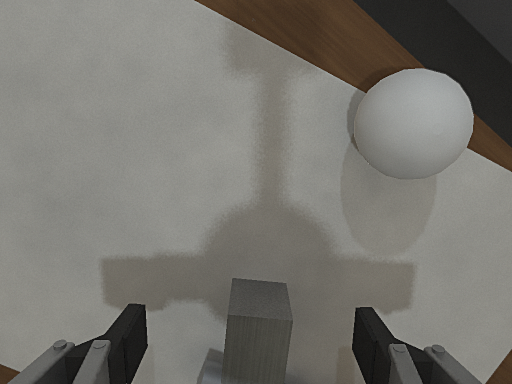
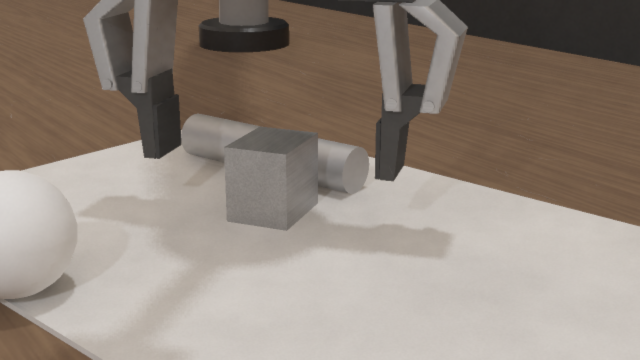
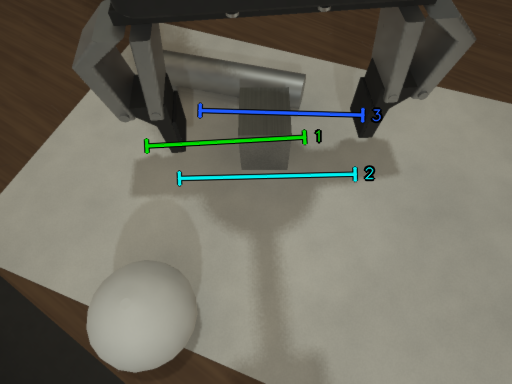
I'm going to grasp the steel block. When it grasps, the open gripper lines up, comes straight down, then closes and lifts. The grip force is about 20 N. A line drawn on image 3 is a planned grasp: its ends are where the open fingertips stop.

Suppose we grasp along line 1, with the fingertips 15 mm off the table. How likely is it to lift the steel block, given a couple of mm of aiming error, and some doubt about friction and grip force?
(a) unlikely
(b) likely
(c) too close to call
b
